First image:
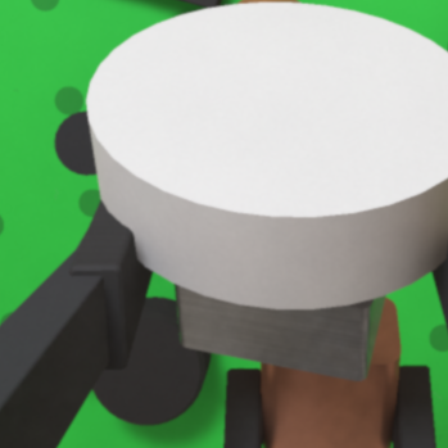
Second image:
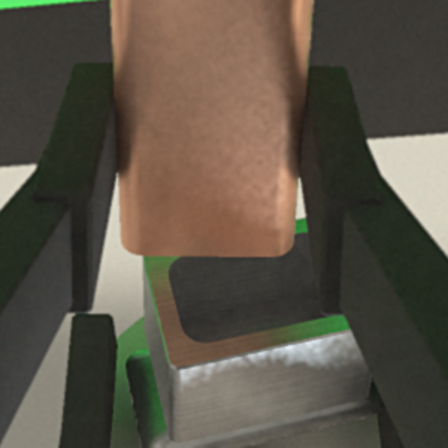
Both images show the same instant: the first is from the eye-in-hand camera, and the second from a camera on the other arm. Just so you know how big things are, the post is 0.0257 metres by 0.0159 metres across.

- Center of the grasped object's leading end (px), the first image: (287, 313)
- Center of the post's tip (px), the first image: (330, 329)
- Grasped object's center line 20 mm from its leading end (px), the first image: (287, 231)
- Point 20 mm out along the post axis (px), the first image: (333, 253)
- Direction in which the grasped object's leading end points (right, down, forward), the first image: [-0.04, 0.82, 0.58]
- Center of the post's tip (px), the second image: (208, 214)
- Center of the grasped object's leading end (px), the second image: (258, 284)
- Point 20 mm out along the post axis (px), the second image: (206, 300)
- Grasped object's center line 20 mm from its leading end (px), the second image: (253, 366)
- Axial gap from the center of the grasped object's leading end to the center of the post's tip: 10.2 mm
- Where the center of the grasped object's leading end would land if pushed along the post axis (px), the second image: (260, 238)
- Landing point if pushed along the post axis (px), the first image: (287, 350)
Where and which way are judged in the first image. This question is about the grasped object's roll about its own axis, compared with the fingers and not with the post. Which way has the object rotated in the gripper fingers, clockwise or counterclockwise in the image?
Clockwise
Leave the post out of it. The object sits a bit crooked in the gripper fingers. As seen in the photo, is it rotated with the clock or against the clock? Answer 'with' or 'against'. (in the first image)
with
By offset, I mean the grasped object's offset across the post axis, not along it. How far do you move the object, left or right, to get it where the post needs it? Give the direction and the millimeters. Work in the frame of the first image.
7.8 mm right
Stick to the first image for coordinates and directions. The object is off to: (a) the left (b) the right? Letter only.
a
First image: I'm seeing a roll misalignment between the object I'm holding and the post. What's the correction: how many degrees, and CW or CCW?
14° CCW
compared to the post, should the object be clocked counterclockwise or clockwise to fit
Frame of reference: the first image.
counterclockwise
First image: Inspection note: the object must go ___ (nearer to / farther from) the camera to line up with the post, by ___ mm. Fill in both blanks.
Farther from, 4.8 mm
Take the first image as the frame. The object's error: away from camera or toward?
Toward the camera.
